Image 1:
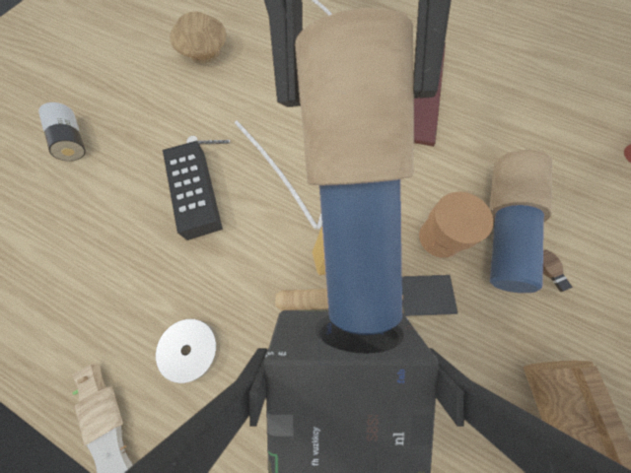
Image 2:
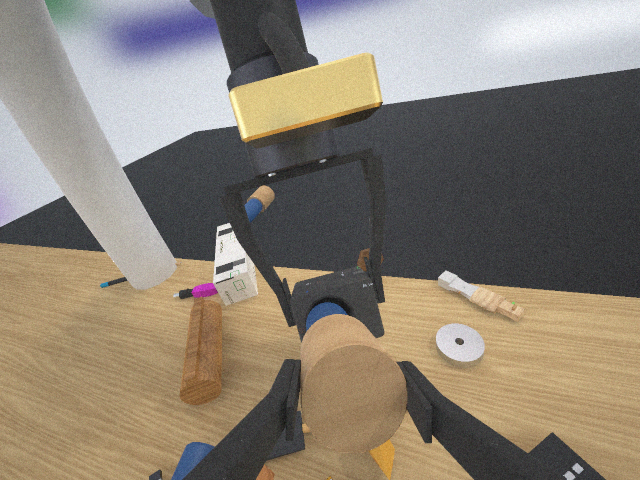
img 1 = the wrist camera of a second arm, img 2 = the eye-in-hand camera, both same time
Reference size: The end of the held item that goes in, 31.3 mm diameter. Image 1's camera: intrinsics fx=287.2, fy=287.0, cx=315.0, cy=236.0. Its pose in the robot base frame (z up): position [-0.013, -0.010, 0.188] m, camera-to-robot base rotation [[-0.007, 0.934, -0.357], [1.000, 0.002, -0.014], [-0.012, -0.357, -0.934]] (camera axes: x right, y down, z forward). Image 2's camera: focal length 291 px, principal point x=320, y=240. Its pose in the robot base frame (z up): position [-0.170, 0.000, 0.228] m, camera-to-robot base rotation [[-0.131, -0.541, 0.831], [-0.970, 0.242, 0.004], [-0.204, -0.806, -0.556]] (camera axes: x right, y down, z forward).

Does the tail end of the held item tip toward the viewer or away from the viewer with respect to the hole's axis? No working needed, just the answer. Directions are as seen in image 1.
toward
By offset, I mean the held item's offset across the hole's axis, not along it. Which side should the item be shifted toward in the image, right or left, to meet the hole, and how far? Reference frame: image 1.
Left, 2.7 mm
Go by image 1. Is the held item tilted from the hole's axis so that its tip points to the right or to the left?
right
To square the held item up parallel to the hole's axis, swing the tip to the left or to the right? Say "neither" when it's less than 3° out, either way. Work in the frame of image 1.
left
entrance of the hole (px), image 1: x=358, y=329
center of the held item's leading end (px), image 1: x=365, y=317
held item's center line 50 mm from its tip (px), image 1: x=359, y=203
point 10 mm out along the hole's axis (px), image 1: x=359, y=308
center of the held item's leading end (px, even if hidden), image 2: x=327, y=323
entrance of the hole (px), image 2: x=330, y=320
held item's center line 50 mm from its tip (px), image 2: x=335, y=345
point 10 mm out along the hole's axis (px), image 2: x=331, y=325
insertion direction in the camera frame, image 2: [-0.01, -0.08, 1.00]
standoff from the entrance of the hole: 6.2 mm
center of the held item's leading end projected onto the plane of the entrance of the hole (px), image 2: x=327, y=320
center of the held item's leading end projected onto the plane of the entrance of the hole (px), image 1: x=364, y=330
